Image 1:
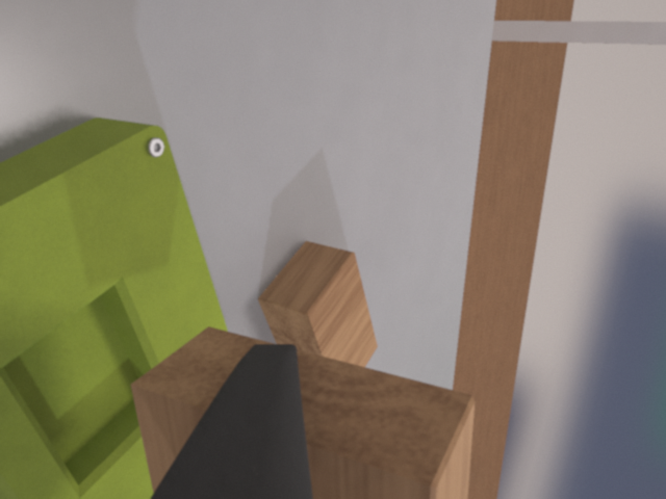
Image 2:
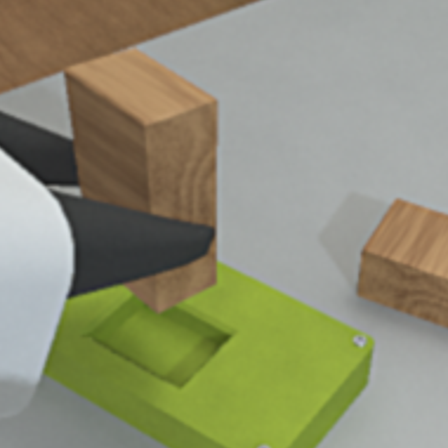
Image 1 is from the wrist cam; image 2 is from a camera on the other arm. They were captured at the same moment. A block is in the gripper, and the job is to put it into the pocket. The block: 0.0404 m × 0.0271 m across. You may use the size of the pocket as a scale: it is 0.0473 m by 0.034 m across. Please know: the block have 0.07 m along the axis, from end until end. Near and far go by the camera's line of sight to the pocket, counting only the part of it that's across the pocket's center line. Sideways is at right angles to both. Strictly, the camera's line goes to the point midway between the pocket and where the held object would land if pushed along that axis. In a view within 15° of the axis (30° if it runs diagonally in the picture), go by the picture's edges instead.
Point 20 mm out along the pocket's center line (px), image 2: (152, 294)
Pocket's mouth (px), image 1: (100, 388)
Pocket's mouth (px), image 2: (158, 332)
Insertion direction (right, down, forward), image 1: [-0.84, -0.20, 0.50]
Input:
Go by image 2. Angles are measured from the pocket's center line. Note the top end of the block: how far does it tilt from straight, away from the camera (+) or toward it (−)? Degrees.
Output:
4°
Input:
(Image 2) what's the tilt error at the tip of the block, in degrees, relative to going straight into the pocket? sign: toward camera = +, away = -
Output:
+4°
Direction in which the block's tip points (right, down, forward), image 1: [-0.89, -0.15, 0.43]
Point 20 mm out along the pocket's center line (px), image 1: (150, 413)
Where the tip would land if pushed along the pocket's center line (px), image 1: (107, 383)
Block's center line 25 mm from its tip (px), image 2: (149, 213)
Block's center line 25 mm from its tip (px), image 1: (264, 449)
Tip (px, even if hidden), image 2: (153, 272)
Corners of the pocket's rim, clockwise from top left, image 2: (84, 332), (140, 284), (231, 331), (178, 384)
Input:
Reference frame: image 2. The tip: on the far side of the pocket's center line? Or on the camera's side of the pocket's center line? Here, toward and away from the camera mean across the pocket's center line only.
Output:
Far side
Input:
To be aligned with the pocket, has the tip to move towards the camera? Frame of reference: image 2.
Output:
Yes
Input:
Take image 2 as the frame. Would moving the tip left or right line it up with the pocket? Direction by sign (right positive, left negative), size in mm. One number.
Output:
-2
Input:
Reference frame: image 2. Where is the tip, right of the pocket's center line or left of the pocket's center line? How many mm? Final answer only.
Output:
2 mm right
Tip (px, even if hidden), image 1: (181, 420)
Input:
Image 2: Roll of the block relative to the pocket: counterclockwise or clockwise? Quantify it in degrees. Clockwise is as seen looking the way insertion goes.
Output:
12° clockwise
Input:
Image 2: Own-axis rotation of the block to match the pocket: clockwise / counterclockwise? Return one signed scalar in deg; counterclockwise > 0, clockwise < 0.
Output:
12
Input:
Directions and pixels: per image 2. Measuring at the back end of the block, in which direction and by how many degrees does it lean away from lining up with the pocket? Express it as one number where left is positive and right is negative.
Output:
-4°
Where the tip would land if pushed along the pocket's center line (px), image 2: (162, 328)
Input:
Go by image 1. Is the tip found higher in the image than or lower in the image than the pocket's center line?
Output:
Higher
